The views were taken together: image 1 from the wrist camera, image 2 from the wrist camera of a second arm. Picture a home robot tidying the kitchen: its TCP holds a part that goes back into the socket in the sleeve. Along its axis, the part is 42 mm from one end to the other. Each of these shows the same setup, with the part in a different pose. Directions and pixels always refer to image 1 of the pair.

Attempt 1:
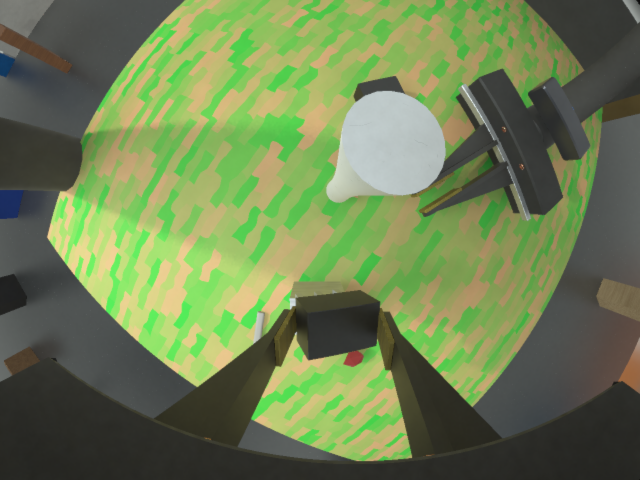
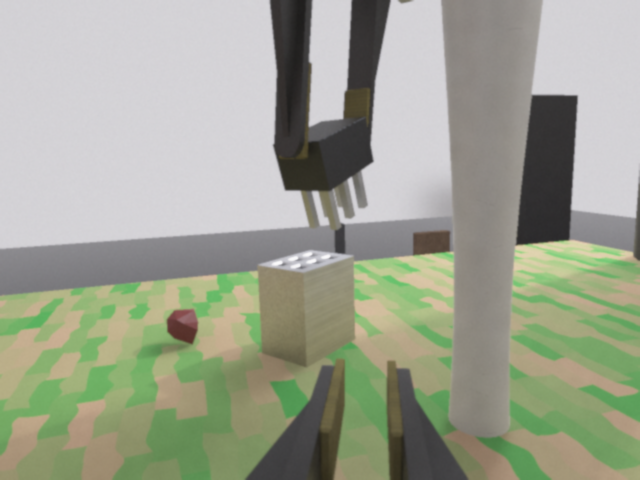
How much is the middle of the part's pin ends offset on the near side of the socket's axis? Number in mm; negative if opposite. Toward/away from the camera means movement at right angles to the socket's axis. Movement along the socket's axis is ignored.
19.4
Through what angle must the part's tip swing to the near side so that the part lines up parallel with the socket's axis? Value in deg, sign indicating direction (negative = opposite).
-2
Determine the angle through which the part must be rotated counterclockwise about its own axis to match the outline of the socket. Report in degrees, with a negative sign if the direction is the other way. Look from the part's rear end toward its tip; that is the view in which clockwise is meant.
0
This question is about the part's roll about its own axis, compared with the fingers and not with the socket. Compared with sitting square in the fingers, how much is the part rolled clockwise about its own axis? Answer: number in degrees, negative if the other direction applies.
0
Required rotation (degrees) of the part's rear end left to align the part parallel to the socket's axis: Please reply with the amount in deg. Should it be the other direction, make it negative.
17
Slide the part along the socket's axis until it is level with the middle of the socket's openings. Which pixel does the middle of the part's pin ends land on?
(316, 291)
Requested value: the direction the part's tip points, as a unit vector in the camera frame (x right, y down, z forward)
[-0.31, -0.11, 0.94]

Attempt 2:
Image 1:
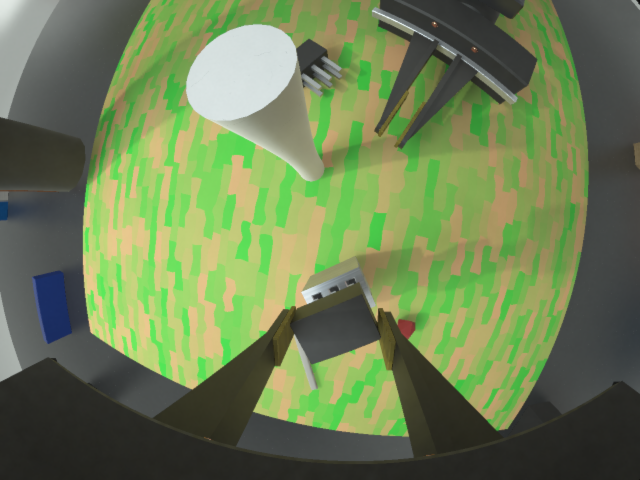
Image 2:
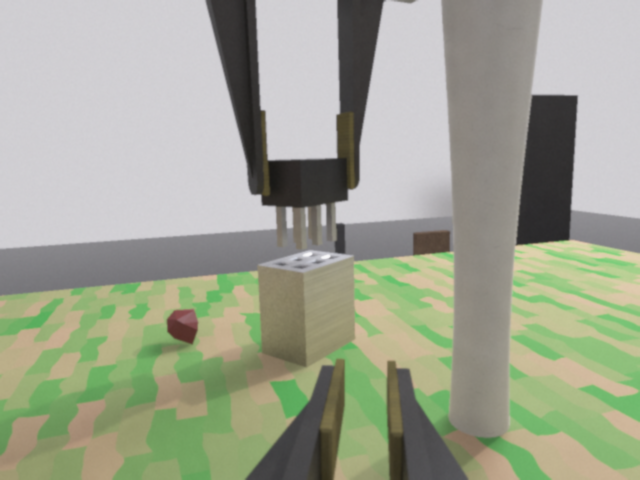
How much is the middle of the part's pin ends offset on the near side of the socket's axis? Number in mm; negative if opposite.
0.6
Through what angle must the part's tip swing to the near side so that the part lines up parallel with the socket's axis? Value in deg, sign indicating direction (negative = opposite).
0
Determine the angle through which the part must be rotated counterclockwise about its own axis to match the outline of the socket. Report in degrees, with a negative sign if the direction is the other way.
0
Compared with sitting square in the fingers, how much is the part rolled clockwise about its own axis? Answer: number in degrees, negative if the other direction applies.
-25
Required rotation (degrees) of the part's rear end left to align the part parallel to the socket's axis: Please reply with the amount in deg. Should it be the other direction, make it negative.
0
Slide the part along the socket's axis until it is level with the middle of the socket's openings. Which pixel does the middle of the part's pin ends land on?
(338, 298)
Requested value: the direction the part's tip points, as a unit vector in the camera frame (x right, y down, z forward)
[0.12, -0.10, 0.99]

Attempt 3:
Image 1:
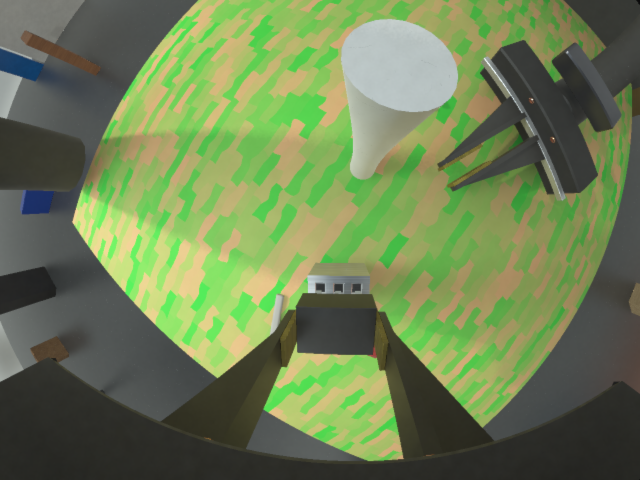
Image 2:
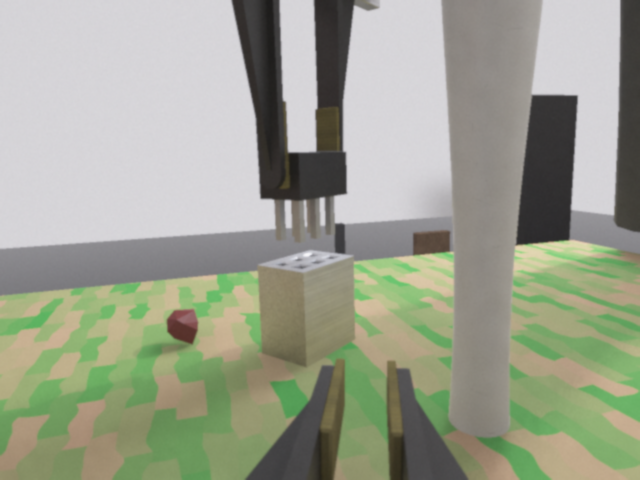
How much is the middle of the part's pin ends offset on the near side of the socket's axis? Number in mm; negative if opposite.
0.0
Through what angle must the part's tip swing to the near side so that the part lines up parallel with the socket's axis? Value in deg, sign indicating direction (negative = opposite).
0
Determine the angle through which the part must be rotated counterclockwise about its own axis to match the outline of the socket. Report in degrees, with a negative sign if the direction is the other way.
0
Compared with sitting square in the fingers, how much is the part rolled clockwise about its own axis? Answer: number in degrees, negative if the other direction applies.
0
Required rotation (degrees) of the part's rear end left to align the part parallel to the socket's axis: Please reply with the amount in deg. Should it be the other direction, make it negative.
0
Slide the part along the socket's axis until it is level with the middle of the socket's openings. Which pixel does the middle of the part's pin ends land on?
(338, 296)
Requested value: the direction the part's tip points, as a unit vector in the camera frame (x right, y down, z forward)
[0.12, -0.10, 0.99]

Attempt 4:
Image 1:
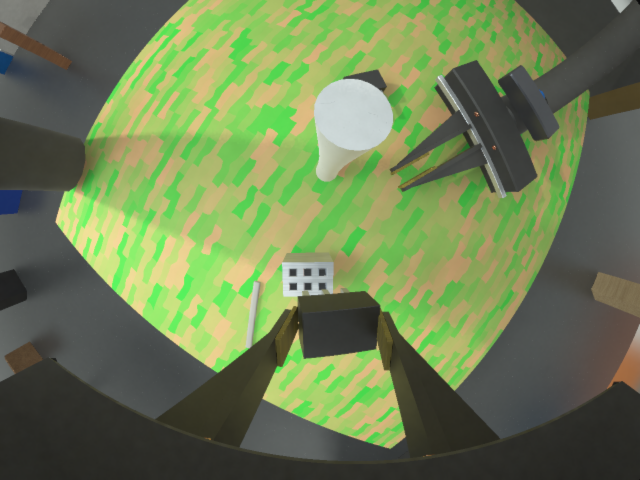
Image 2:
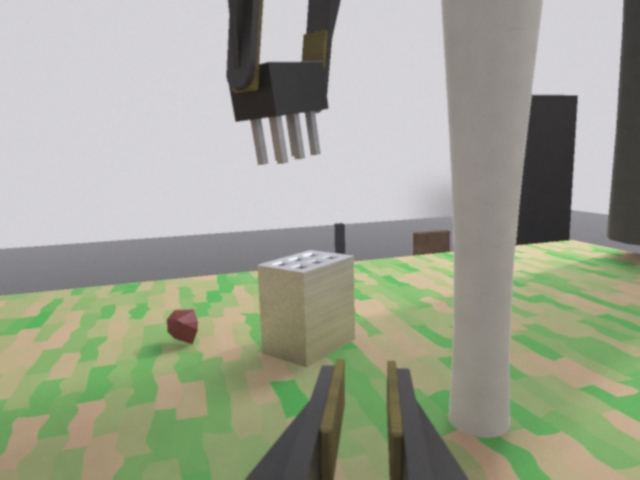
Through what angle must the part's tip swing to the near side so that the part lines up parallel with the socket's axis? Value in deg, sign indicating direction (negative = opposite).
-2
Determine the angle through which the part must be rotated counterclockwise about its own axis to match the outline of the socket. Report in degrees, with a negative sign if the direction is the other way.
0
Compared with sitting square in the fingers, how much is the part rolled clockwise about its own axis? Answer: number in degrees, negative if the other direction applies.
0
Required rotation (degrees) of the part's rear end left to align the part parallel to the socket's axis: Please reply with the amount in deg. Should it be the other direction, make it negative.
8
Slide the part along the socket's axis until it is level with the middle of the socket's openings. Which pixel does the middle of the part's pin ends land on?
(320, 279)
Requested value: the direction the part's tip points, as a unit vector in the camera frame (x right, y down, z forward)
[-0.16, -0.15, 0.98]
